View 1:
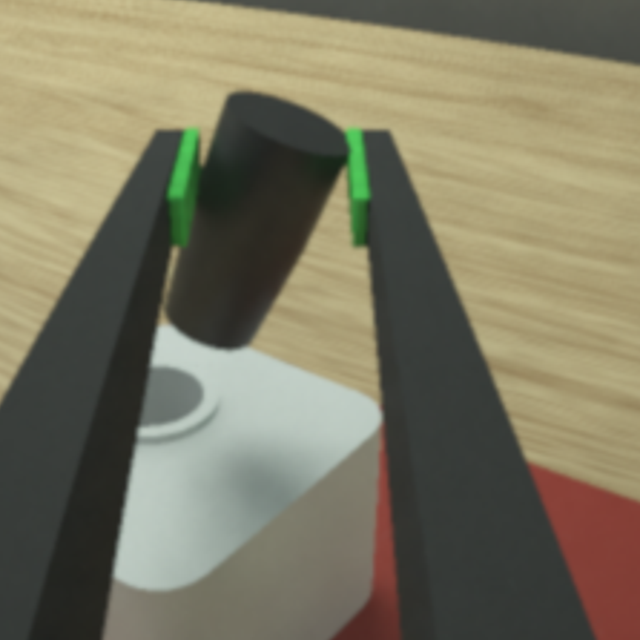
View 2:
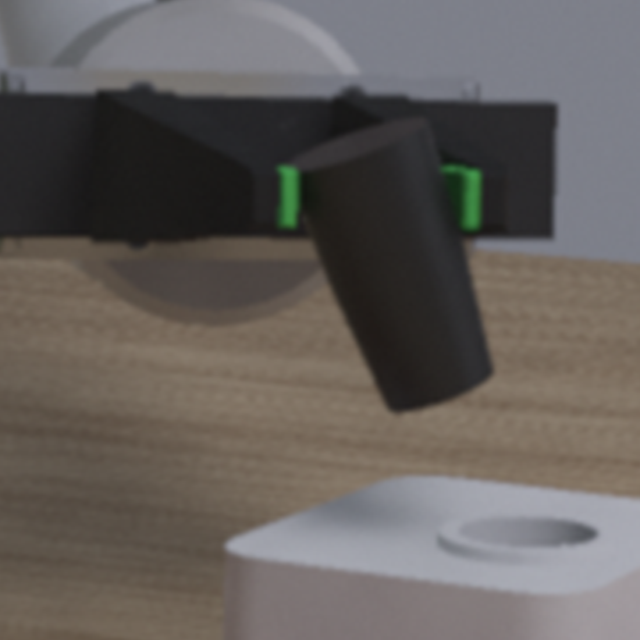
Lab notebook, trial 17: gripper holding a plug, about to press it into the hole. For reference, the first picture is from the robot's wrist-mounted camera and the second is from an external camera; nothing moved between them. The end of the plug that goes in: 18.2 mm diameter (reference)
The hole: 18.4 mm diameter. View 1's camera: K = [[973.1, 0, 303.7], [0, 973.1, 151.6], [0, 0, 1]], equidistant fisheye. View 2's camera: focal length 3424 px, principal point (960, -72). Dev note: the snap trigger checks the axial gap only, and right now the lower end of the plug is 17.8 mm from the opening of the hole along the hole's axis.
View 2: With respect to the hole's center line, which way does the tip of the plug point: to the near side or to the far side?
Far side

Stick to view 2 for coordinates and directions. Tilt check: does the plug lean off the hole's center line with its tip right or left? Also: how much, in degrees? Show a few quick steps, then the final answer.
Tip at (440, 390)
30 mm back along its center line: (366, 176)
If it were straight, that would be at (451, 162)
The difference has a component of 83.4 px left
At about 7.78 px/mm, that's 83.4 / 7.78 = 10.7 mm
Its back end leans asin(10.7 / 30) = 21° that way, so its tip points right
Answer: 21° right

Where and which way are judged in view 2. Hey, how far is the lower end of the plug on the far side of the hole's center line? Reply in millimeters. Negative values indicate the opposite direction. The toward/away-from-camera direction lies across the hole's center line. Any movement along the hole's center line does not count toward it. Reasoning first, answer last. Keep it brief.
View 2: tip at (440, 390), hole at (528, 531)
View 1: tip at (209, 321), hole at (149, 394)
Let g be the gap along the axis, d the offset away from view 2's camera, and s the offset to the right in view 2
s ≈ -12.2 mm
In view 2 it looks 18.0 mm out along the axis: 0.98 g + 0.22 d = 18.0
In view 1 it looks 10.5 mm out along the axis: 0.83 g - 0.52 d + 0.22 s = 10.5
Solving: g = 17.7 mm, d = 2.9 mm
Answer: 2.9
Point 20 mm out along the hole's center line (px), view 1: (140, 290)
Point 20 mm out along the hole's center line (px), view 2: (535, 380)
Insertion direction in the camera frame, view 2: [-0.05, 1.00, 0.04]
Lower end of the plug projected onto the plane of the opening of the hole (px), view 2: (434, 524)
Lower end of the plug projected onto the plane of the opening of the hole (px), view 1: (214, 415)

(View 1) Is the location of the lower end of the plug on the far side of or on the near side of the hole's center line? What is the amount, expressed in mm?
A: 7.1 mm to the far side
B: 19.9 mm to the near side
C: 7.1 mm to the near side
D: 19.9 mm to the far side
C

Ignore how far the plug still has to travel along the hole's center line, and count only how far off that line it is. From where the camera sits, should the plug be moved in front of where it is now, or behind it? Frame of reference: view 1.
behind
